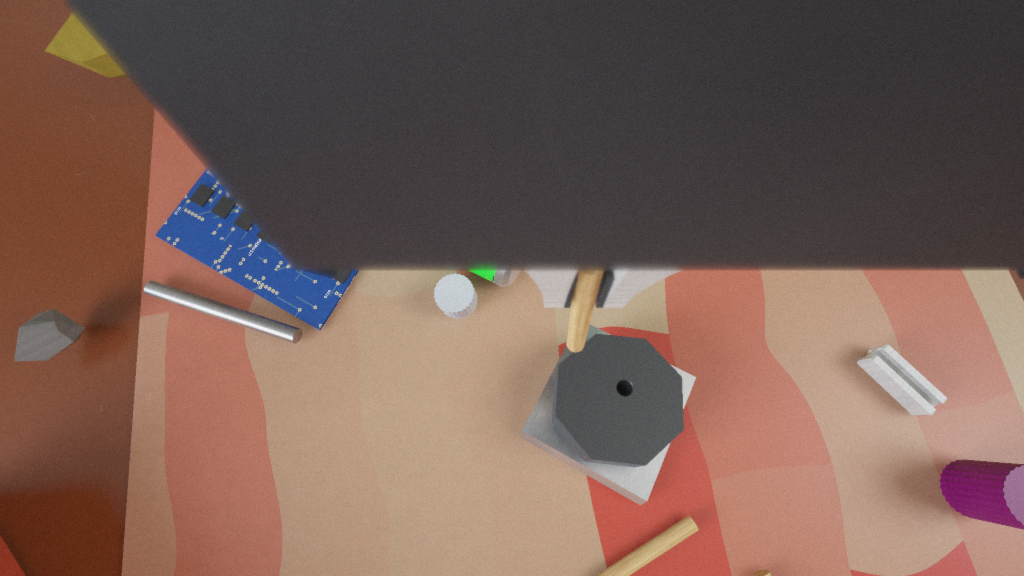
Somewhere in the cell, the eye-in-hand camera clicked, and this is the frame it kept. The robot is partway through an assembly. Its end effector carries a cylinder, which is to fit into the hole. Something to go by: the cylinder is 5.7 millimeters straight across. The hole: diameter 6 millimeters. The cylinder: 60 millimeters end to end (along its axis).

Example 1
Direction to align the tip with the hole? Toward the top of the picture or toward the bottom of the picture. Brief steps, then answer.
Tip at [575, 343], hole at [624, 387]
Gap along the axis ≈ 26.9 mm
Pushed straight in, it lands at [566, 363]
Its miss has a component of 24.3 px toward the top of the picture
Scale that way ≈ 2.65 px/mm
Offset = 24.3 / 2.65 = 9.2 mm
Answer: Down
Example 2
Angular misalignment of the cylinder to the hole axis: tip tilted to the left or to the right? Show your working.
Tip at [575, 343]
50 mm back along its center line: [587, 281]
If it were straight, that would be at [602, 282]
The difference has a component of 14.7 px to the left
At about 4.35 px/mm, that's 14.7 / 4.35 = 3.4 mm
Its rear end leans asin(3.4 / 50) = 4° that way, so its tip points to the right
Answer: Right
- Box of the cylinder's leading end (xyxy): [566, 335, 584, 352]
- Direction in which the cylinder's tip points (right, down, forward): [0.07, 0.39, 0.92]
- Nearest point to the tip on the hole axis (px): [643, 371]
